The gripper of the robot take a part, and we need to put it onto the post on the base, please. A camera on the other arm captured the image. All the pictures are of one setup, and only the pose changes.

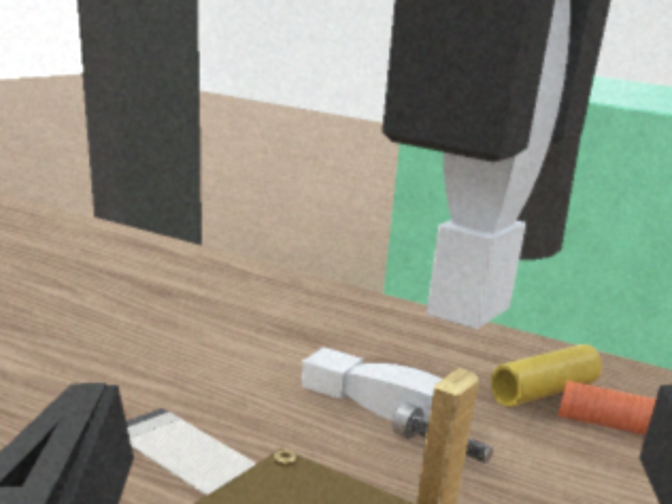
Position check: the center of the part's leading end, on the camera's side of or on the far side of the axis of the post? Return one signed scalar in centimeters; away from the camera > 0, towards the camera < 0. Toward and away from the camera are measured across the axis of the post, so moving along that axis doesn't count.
0.00
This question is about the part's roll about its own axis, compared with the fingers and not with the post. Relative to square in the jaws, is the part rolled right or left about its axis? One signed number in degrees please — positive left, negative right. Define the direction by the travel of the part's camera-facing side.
0
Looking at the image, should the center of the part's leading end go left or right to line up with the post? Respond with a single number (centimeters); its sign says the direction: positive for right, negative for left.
0.00
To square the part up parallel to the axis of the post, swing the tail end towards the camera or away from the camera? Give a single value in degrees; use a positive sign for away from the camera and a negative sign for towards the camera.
0

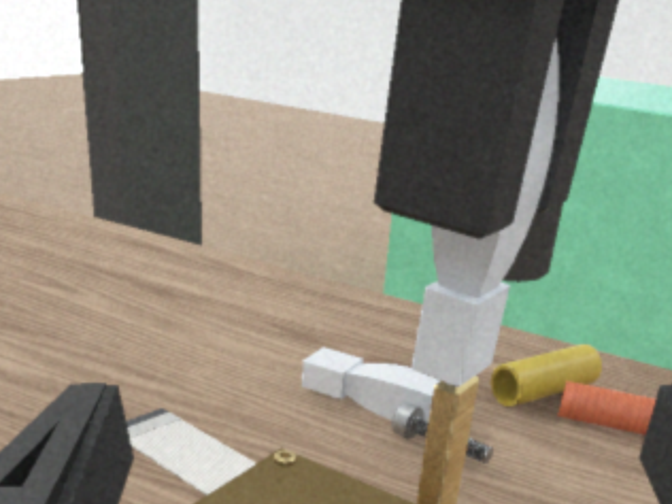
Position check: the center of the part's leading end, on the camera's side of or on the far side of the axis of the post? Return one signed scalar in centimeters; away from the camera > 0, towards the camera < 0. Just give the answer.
-0.09
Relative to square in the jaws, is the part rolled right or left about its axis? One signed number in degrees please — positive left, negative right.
0
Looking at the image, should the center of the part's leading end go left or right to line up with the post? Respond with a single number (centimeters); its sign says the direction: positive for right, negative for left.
0.14
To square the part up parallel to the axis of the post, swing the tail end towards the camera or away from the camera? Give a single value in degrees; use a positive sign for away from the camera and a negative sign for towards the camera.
0

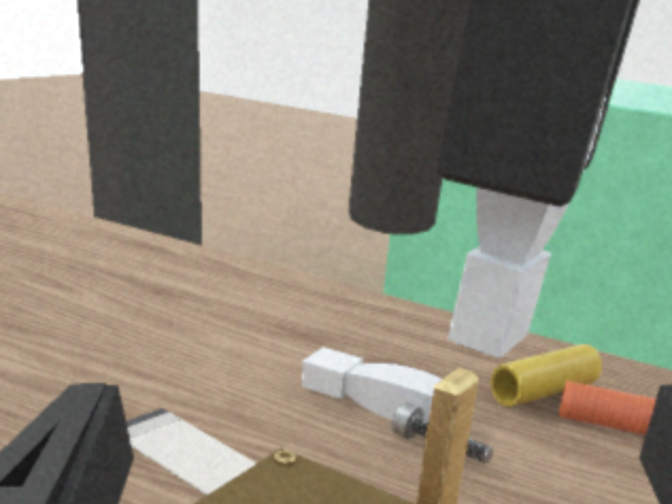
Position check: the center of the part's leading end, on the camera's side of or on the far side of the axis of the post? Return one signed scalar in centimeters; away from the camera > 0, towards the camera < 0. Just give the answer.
-0.22
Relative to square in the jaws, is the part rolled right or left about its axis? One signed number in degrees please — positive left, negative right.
11
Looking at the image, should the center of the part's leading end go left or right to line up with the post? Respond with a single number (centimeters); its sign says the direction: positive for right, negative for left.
-0.45
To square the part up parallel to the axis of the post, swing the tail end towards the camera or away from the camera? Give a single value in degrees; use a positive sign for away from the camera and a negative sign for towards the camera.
1

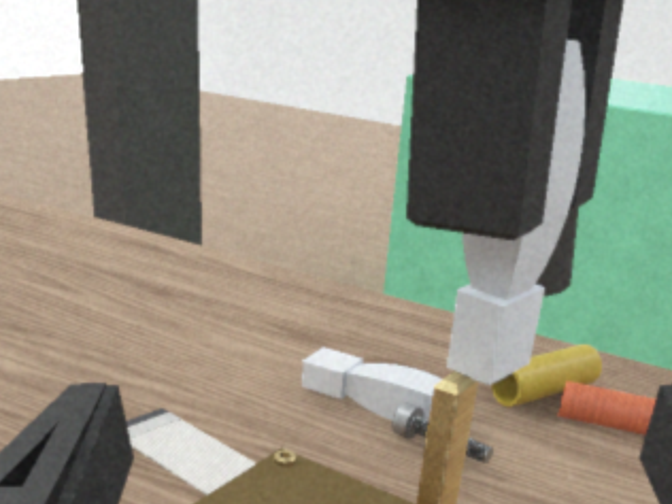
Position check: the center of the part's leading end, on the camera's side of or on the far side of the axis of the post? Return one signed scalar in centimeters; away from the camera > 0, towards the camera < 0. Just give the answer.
0.65
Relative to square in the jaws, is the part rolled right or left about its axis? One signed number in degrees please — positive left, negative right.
10
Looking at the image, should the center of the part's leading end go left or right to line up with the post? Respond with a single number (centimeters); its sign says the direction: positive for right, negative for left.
-0.57
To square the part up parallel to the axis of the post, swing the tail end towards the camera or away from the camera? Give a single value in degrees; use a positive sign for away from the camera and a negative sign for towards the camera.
2
